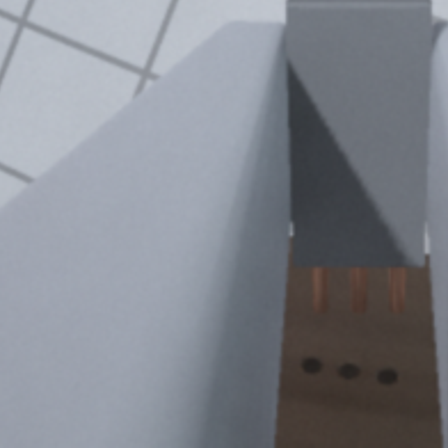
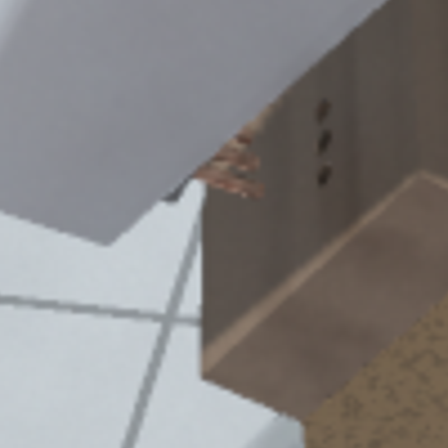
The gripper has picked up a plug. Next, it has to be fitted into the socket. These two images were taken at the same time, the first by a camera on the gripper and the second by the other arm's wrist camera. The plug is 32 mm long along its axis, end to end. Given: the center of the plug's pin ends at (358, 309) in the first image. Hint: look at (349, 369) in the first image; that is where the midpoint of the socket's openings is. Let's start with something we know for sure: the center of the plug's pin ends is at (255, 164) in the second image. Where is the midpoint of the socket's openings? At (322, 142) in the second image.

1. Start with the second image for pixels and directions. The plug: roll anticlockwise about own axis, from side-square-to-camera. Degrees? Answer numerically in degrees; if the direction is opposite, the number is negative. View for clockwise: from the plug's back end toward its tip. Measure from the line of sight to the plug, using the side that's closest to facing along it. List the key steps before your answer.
Across its tip, its midline runs from (251, 170) to (258, 158)
Square to the camera, that would run from (252, 172) to (257, 157)
So it's rolled about 33° clockwise
Answer: -33

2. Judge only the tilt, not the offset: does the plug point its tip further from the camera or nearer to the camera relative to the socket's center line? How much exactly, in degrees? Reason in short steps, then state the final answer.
Tip at (255, 164)
10 mm back along its center line: (143, 126)
If it were straight, that would be at (150, 114)
The difference has a component of 2.3 px further from the camera
At about 4.84 px/mm, that's 2.3 / 4.84 = 0.5 mm
Its back end leans asin(0.5 / 10) = 3° that way, so its tip points nearer to the camera
Answer: 3 degrees nearer

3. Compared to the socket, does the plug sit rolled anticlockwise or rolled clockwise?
Anticlockwise

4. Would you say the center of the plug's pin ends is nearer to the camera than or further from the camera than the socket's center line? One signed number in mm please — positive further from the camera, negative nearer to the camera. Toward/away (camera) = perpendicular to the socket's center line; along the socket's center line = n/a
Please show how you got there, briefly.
The second image: tip at (255, 164), socket at (322, 142)
The first image: tip at (358, 309), socket at (349, 369)
Let g be the gap along the axis, d the offset away from the second image's camera, and s the offset downward in the second image
s ≈ 3.9 mm
In the second image it looks 4.1 mm out along the axis: 0.9 g + 0.43 d = 4.1
In the first image it looks 0.8 mm across the axis (right is positive): 0.86 d - 0.5 s = 0.8
Solving: g = 3.0 mm, d = 3.2 mm
Answer: 3.2
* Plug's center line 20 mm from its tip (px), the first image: (358, 126)
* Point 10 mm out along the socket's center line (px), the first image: (350, 295)
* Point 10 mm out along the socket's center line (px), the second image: (219, 91)
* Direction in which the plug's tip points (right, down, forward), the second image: [0.86, 0.31, 0.40]
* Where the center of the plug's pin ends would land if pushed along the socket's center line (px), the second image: (285, 179)
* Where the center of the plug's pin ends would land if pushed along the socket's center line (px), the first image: (358, 330)
